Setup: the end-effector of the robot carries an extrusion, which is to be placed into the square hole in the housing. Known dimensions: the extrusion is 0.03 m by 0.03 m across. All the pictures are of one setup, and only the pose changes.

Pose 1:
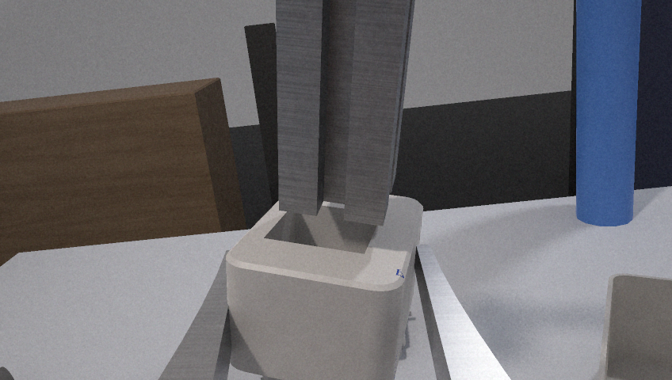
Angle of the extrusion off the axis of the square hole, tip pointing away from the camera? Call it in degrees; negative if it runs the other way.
10

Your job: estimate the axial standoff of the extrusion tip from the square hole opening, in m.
0.0118

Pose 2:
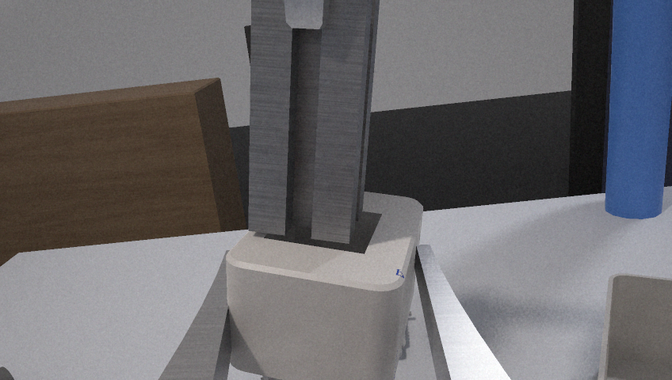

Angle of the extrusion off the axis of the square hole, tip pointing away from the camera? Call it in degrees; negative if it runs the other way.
-3

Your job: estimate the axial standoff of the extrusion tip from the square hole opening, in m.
0.0011

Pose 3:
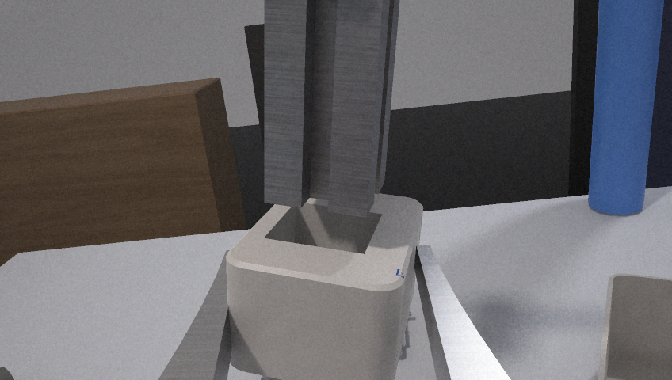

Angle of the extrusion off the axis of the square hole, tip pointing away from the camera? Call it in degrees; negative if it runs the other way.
0

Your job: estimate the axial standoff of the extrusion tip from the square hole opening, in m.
0.0112

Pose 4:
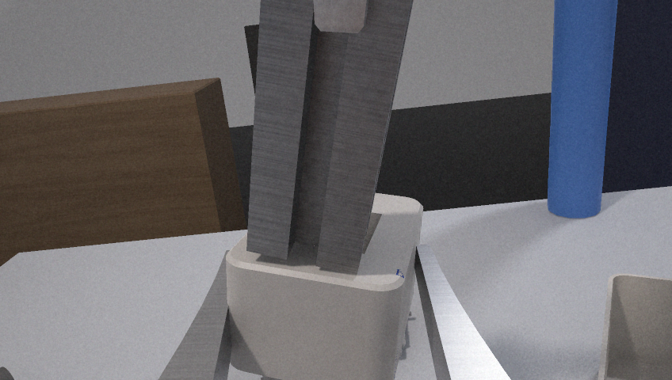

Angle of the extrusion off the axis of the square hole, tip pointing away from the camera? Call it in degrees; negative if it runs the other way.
10

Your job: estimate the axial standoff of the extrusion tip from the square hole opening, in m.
0.0042

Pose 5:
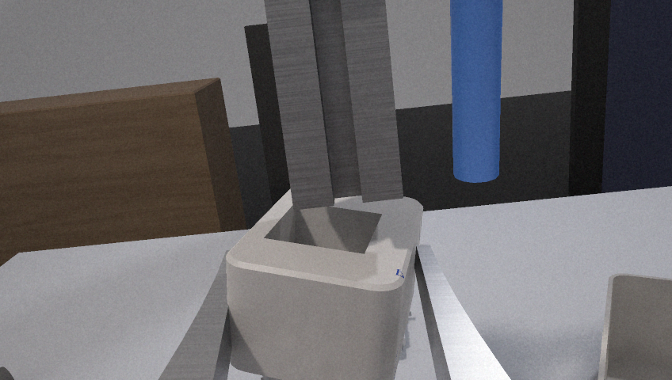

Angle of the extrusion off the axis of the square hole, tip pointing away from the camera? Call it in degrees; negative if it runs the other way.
-8

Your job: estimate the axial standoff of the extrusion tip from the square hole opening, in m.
0.0133

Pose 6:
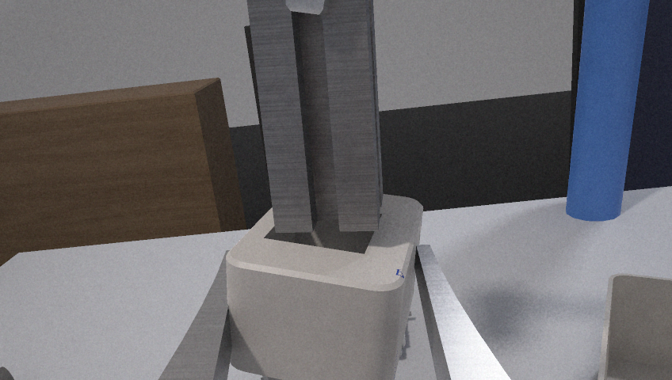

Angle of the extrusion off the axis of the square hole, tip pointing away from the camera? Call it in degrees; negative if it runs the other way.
-2

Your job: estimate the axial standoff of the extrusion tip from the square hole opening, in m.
0.0039

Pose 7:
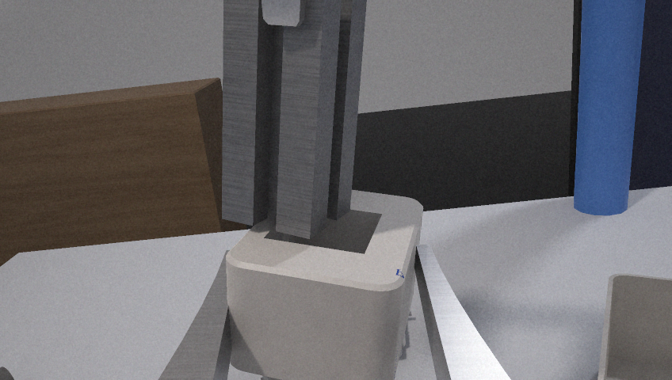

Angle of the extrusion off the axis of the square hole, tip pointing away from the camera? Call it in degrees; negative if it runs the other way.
-4

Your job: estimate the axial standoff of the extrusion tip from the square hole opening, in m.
0.0015

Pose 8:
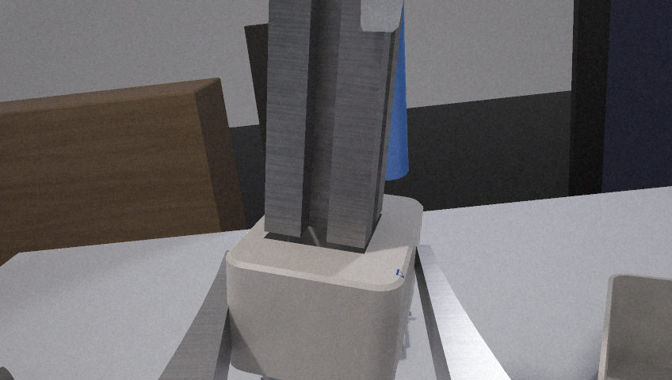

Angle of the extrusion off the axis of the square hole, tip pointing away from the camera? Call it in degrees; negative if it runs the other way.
0

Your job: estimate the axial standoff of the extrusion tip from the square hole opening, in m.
0.0018
